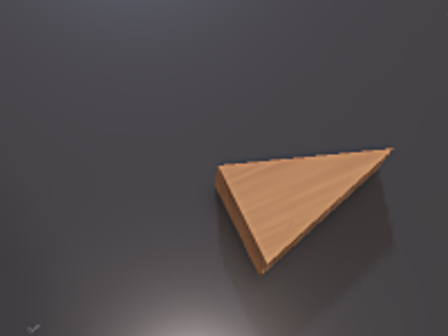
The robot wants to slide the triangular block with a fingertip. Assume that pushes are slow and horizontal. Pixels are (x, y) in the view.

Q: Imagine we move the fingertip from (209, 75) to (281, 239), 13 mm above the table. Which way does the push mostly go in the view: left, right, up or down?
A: down

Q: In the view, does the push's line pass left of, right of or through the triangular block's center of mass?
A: Left of it

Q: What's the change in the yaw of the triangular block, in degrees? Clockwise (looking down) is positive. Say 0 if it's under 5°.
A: -56
